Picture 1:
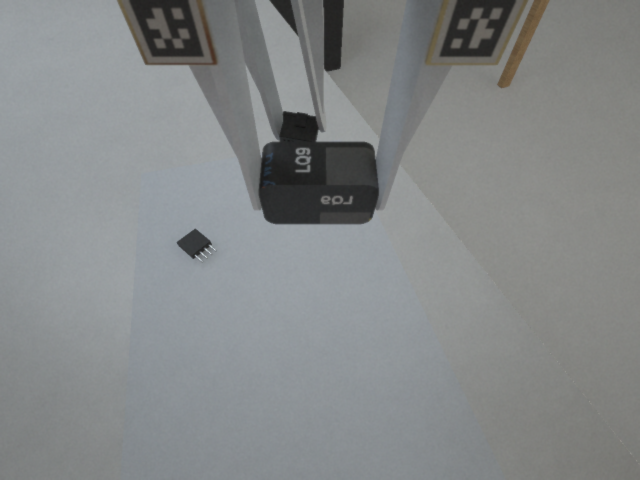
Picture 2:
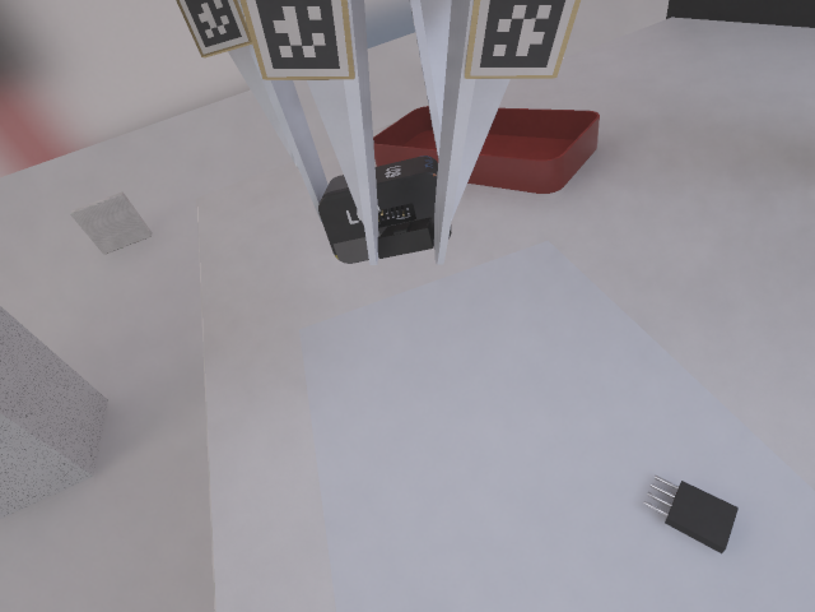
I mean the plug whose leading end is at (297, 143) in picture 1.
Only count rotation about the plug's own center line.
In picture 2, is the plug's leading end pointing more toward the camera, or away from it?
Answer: Away
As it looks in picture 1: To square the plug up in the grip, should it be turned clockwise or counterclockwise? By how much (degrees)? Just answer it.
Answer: Counterclockwise, 16°
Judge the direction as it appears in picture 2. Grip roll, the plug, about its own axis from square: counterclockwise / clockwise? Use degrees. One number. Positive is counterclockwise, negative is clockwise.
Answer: 16
